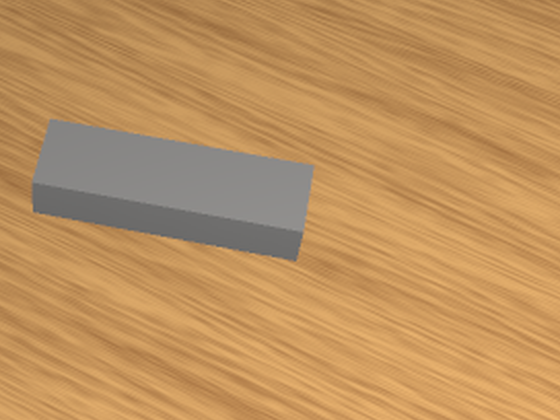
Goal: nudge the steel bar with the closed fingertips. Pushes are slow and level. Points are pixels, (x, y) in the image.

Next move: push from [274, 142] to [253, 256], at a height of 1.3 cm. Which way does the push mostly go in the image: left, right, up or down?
down

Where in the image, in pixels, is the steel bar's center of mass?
[171, 189]

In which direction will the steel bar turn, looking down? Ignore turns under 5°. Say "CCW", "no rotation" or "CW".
CW
